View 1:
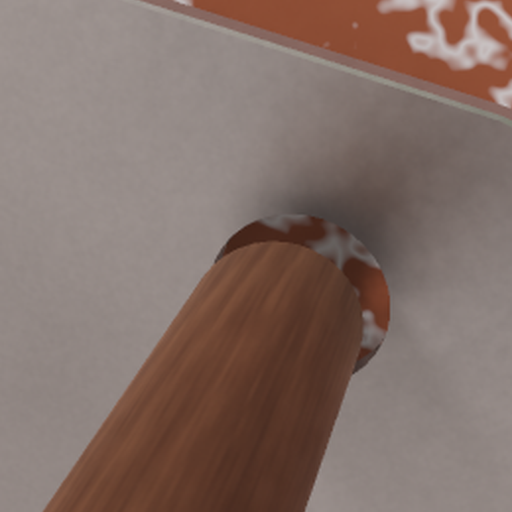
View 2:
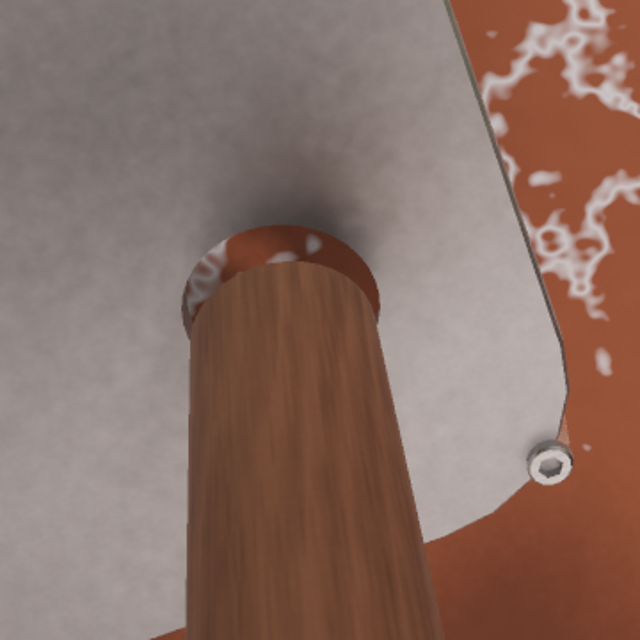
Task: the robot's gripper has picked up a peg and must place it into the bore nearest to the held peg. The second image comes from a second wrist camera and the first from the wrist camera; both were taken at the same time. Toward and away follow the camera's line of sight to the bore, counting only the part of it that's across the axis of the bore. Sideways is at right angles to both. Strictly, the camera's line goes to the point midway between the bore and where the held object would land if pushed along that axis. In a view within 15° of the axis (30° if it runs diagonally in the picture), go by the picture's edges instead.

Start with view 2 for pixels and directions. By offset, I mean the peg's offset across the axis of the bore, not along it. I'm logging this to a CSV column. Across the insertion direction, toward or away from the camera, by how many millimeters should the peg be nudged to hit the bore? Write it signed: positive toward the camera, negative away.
-0.8
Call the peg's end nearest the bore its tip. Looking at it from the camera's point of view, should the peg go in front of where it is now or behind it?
behind
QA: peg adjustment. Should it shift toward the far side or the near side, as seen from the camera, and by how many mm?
Far side, 0.8 mm
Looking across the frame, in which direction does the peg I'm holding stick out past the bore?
To the right.
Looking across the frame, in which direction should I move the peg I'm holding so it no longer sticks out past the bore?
To the left.
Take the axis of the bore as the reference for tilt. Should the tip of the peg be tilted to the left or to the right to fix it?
The tip should be tilted to the right.
